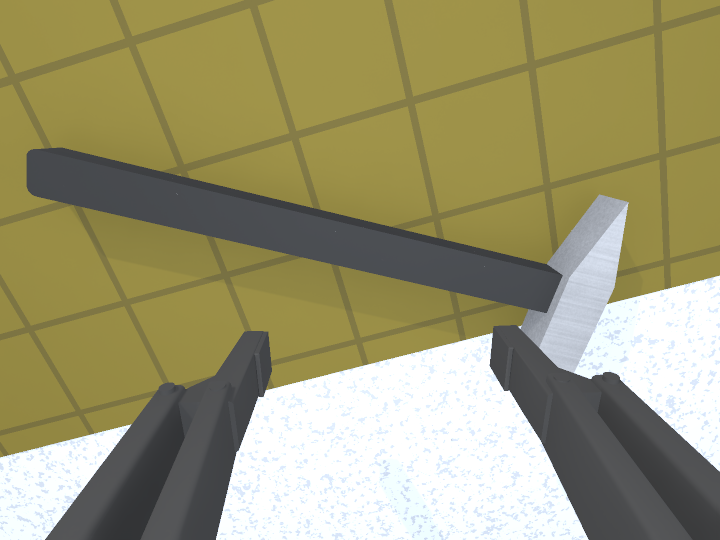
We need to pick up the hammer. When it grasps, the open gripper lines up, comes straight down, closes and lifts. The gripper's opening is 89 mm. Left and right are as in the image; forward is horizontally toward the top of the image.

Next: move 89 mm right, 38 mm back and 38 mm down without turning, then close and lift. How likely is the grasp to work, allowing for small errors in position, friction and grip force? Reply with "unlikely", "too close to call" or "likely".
too close to call

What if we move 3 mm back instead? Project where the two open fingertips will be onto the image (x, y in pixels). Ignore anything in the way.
(270, 358) and (490, 353)

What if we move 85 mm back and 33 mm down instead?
(292, 459) and (456, 454)
